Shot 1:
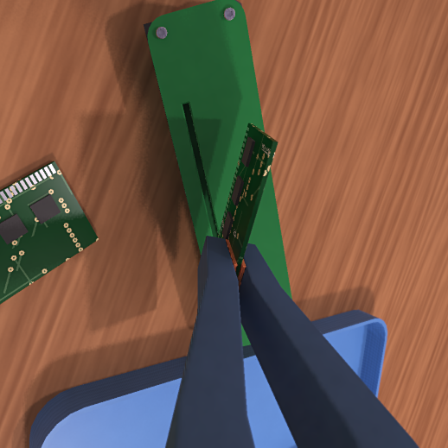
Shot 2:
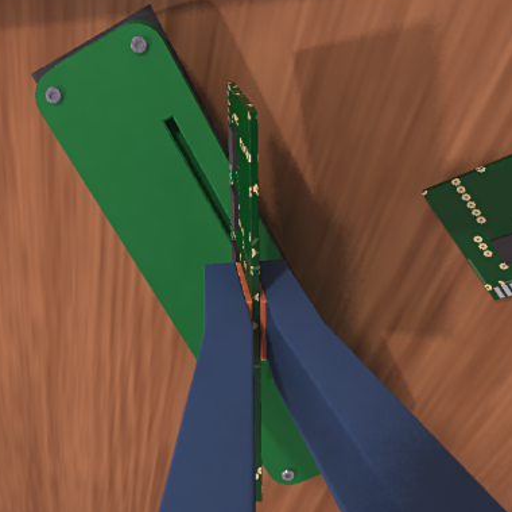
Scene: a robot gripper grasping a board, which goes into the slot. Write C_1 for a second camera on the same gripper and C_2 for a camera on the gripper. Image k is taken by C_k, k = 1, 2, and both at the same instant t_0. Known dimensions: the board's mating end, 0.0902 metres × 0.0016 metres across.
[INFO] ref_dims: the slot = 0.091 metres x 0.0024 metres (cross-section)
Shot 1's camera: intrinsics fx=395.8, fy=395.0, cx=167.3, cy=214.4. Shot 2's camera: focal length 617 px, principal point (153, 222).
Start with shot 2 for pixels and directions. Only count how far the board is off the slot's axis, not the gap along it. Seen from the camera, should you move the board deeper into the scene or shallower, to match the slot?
Deeper

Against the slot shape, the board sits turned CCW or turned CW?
CW

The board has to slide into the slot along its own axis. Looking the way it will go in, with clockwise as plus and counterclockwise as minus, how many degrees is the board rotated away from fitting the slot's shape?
+25.4°

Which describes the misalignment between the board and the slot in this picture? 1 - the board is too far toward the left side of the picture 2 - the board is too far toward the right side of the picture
1
